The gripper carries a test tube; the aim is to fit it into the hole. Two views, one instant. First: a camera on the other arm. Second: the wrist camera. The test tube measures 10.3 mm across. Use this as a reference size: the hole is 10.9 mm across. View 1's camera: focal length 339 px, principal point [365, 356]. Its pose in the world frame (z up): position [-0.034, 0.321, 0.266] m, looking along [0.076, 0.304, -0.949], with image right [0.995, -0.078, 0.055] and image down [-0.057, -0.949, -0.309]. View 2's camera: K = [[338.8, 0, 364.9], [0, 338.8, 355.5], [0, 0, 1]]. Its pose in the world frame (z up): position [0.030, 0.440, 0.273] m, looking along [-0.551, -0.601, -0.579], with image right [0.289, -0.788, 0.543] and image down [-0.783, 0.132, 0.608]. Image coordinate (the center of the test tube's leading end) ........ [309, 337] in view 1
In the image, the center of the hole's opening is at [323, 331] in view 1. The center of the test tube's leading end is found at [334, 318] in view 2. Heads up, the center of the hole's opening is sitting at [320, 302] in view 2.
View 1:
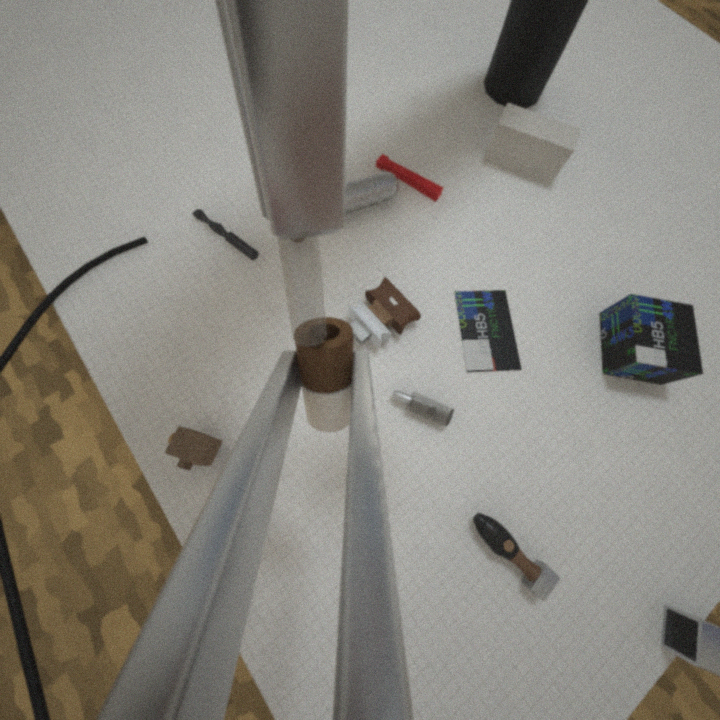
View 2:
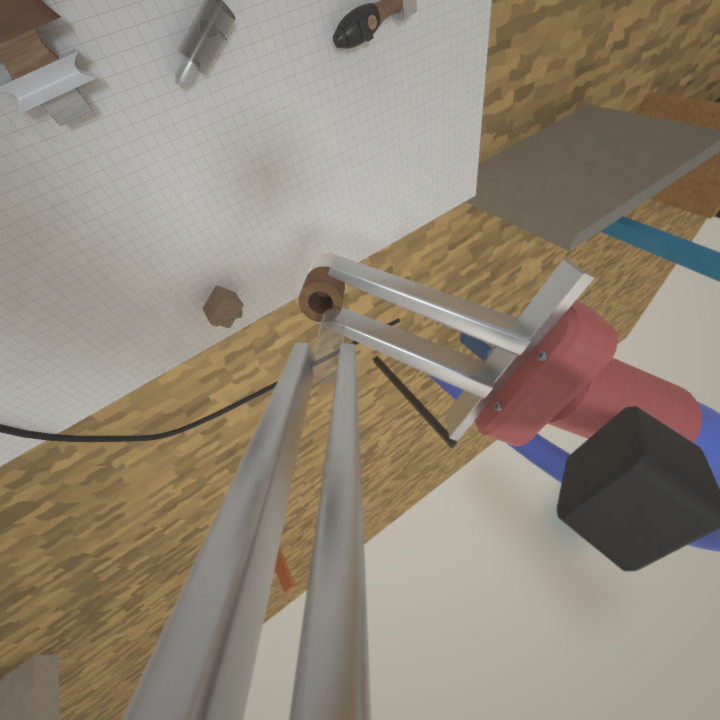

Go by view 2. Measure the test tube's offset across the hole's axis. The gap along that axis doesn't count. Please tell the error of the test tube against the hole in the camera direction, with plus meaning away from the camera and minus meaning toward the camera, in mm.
+4 mm
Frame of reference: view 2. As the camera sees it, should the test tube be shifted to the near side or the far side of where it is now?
the near side
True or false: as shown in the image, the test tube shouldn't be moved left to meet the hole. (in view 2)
False
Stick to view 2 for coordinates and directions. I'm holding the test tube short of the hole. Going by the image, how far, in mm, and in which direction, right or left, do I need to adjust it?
7 mm, left
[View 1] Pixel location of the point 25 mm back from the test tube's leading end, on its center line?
[300, 258]
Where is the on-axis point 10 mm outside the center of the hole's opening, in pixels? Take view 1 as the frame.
[321, 304]
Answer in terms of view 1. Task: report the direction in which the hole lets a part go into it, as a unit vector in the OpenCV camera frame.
[0.00, 0.80, 0.60]
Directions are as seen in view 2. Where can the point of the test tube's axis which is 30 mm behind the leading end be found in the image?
[327, 357]
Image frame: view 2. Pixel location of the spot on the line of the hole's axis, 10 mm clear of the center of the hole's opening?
[317, 313]
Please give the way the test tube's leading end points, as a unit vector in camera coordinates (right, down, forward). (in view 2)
[0.00, -0.57, 0.82]
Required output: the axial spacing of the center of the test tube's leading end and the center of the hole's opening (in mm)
3 mm
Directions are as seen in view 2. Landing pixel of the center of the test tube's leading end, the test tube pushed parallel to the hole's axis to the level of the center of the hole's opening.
[334, 315]
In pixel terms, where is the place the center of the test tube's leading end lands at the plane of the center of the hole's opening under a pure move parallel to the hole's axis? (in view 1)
[310, 345]
